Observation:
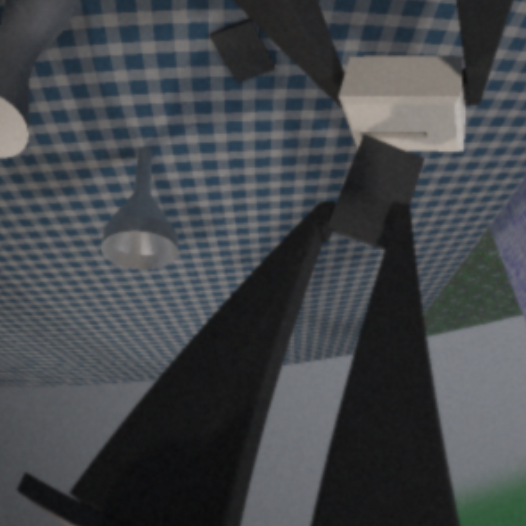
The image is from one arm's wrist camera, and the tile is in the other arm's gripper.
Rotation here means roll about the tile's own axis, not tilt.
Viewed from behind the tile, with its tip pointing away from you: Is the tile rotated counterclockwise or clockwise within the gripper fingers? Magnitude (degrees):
Clockwise, 23 degrees
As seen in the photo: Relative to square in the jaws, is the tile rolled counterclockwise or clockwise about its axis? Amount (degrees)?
Clockwise, 23 degrees
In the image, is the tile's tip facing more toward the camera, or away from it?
Away
